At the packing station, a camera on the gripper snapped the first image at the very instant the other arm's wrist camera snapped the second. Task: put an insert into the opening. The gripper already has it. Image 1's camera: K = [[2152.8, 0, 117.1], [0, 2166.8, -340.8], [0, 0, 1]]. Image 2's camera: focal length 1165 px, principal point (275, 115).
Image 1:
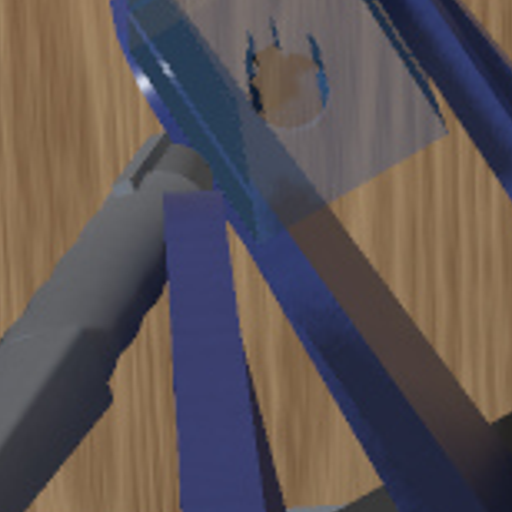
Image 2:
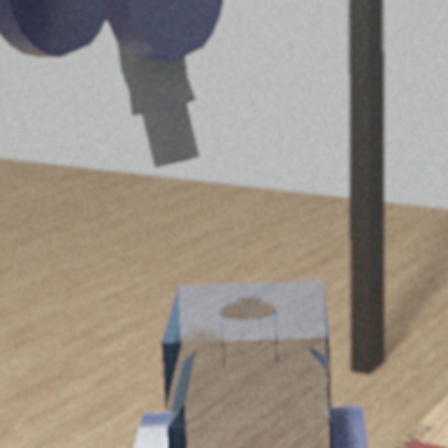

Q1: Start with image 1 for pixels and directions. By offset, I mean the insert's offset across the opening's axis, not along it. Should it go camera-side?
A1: No.
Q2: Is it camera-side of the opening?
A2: Yes.
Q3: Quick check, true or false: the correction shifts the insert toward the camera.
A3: False
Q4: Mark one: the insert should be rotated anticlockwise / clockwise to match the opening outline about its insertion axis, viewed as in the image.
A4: anticlockwise
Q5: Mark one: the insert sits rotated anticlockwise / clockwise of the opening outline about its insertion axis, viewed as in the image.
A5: clockwise
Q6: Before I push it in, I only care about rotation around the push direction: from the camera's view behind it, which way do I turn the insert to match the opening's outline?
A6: Counterclockwise
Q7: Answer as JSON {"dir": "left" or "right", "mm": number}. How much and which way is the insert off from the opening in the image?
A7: {"dir": "left", "mm": 8.5}
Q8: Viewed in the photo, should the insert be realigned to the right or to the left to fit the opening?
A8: Right
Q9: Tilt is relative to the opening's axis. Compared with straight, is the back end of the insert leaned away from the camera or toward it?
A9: Toward the camera
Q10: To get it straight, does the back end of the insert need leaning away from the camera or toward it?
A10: Away from the camera
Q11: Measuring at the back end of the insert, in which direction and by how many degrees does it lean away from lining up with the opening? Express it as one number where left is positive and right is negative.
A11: +16°
